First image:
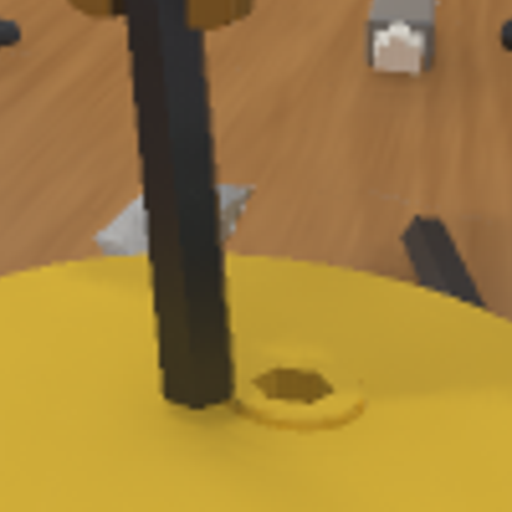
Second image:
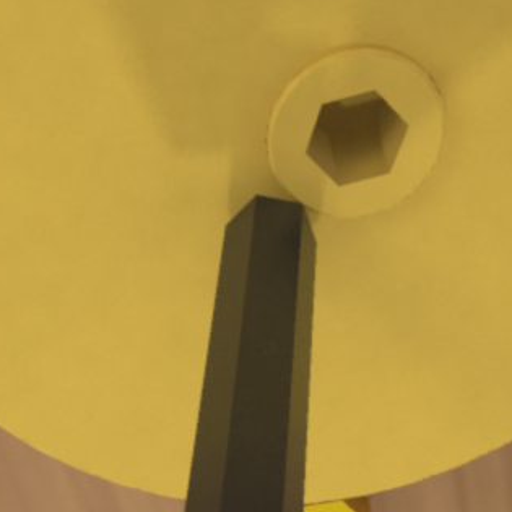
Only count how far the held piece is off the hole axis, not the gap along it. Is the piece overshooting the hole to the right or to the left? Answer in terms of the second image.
left
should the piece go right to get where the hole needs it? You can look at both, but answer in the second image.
yes
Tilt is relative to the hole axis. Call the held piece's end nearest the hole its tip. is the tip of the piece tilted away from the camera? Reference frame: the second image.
no
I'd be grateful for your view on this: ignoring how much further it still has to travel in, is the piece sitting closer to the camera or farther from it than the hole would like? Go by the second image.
farther
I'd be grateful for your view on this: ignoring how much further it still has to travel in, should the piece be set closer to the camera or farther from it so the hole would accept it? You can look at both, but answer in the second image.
closer
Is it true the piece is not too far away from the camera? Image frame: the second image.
No
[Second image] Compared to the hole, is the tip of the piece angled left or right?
Right.
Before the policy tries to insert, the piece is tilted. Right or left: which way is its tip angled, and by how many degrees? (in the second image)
Right, 7 degrees
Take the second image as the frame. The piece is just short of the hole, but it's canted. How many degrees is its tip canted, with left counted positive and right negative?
-7°
